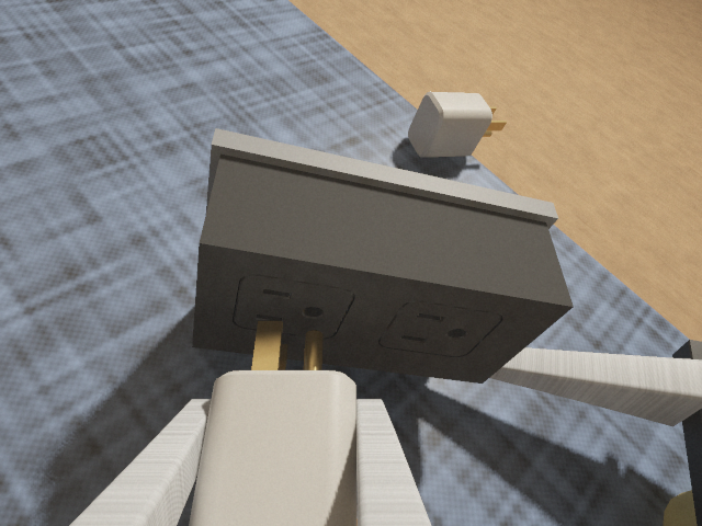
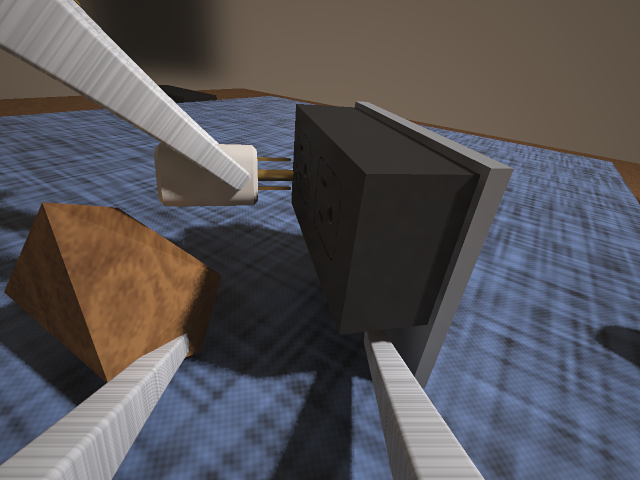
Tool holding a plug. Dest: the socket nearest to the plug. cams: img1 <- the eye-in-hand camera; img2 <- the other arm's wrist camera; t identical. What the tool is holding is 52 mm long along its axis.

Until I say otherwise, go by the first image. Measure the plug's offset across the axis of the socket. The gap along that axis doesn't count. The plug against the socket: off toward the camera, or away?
away
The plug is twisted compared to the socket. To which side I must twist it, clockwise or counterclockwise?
Clockwise
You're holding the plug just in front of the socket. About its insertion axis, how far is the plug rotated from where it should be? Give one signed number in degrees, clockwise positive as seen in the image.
-16°
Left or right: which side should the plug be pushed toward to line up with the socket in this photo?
left
